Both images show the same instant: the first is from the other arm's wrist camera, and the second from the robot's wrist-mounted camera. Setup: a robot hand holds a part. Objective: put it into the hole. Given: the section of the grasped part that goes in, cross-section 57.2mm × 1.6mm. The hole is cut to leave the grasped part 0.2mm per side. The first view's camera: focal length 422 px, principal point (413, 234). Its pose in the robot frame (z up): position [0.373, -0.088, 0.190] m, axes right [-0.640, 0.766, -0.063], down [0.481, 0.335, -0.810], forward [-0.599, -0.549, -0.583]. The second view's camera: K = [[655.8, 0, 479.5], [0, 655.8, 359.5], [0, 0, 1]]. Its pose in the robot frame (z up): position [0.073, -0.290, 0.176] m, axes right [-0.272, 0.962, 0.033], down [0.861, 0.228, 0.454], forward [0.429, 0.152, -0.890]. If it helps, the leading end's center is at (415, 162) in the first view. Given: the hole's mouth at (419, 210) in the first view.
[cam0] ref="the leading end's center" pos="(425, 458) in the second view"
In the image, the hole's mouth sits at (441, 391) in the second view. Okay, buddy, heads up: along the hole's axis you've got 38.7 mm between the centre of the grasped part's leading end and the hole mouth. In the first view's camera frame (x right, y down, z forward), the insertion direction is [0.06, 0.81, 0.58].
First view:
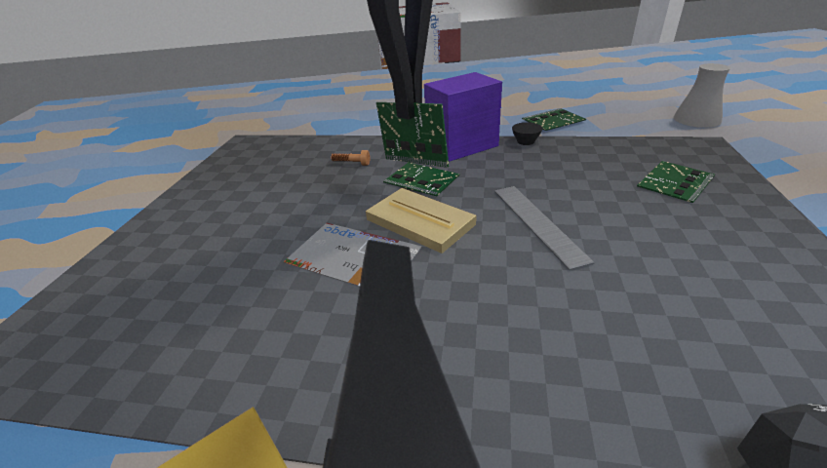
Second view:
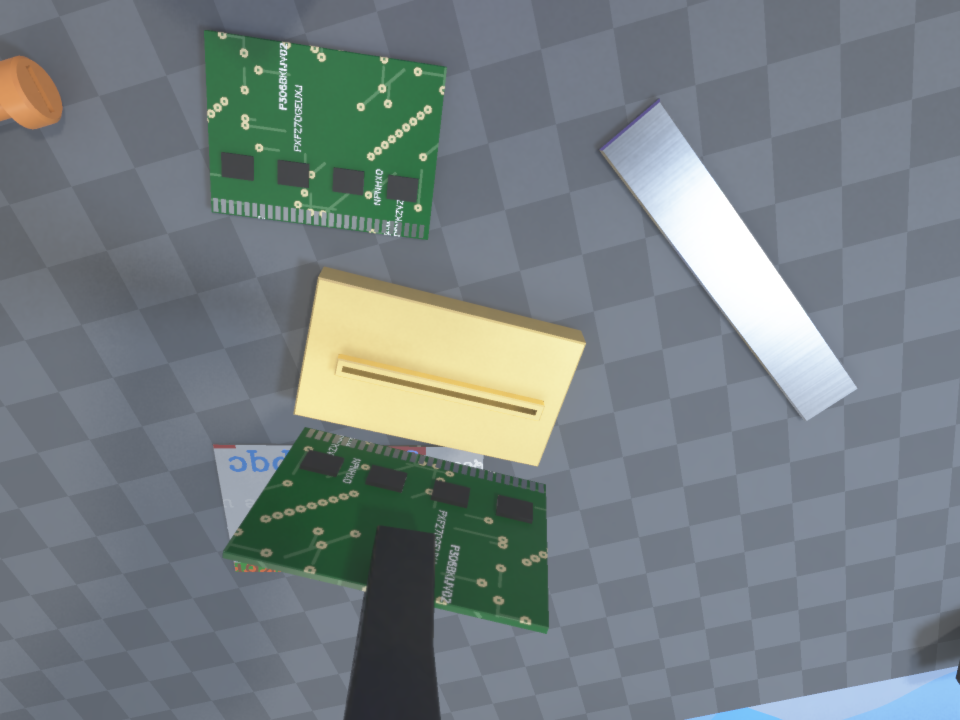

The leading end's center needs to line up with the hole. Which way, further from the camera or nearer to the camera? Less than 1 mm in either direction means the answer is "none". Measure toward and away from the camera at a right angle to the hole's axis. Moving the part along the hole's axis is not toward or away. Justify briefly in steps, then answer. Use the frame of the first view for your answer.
The first view: leading end at (415, 162), hole at (419, 210)
The second view: leading end at (425, 458), hole at (441, 391)
Let g be the gap along the axis, d the offset away from the first view's camera, and s the offset to the right in the first view
s ≈ -0.7 mm
In the first view it looks 35.4 mm out along the axis: 0.84 g + 0.54 d = 35.4
In the second view it looks 15.5 mm out along the axis: 0.5 g - 0.76 d - 0.42 s = 15.5
Solving: g = 38.7 mm, d = 5.4 mm
Answer: nearer
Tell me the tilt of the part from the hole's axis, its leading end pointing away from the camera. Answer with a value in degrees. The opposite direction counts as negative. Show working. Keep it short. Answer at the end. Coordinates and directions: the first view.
Leading end at (415, 162)
30 mm back along its center line: (410, 122)
If it were straight, that would be at (413, 123)
The difference has a component of 1.7 px further from the camera
At about 0.53 px/mm, that's 1.7 / 0.53 = 3.2 mm
Its tail end leans asin(3.2 / 30) = 6° that way, so its leading end points nearer to the camera
Answer: -6
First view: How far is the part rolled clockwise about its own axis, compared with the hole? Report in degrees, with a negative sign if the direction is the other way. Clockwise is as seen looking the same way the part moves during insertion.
-3
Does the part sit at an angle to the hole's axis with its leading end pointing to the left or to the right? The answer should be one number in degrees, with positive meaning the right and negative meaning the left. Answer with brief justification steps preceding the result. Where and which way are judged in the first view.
Leading end at (415, 162)
30 mm back along its center line: (410, 122)
If it were straight, that would be at (413, 123)
The difference has a component of 3.2 px to the left
At about 1.44 px/mm, that's 3.2 / 1.44 = 2.2 mm
Its tail end leans asin(2.2 / 30) = 4° that way, so its leading end points to the right
Answer: +4
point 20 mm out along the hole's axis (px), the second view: (440, 429)
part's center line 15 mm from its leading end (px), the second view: (414, 496)
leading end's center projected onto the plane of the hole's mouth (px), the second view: (430, 378)
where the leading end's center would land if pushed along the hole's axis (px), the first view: (418, 207)
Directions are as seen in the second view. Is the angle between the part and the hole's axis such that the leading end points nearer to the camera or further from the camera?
further
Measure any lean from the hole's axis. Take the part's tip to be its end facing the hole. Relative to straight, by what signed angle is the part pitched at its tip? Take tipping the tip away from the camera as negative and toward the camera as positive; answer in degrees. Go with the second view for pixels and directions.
-3°
